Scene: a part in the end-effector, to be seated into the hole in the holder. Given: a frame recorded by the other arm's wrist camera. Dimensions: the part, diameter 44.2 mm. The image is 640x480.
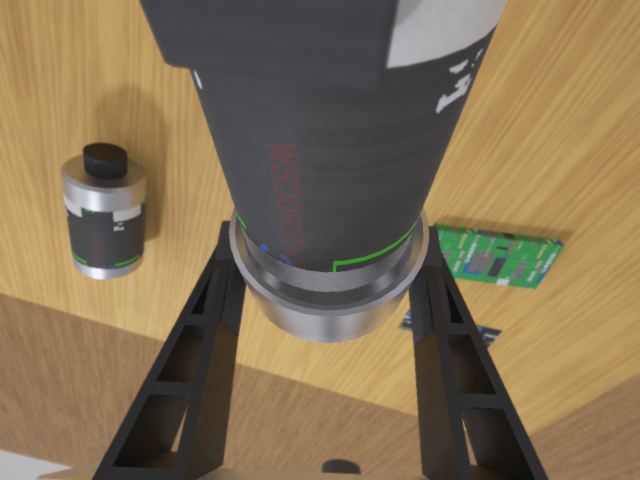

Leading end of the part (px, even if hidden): (326, 220)
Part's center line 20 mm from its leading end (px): (328, 165)
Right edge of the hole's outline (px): (415, 222)
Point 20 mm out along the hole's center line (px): (330, 171)
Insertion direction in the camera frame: [0.01, 0.52, 0.85]
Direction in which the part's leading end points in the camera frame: [0.00, 0.56, 0.83]
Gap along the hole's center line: 3.9 mm
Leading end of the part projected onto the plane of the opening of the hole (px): (326, 228)
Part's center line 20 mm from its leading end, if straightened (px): (327, 168)
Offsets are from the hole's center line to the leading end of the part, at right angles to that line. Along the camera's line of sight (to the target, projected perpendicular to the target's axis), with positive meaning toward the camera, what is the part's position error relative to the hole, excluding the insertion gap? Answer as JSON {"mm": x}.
{"mm": 2.8}
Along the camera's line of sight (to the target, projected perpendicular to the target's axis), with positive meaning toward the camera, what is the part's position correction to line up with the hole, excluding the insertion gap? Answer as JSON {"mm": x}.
{"mm": -2.8}
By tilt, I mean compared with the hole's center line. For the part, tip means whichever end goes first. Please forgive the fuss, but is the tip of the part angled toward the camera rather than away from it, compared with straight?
Yes
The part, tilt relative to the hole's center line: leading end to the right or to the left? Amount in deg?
0°
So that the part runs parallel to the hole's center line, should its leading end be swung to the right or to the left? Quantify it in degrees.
0°
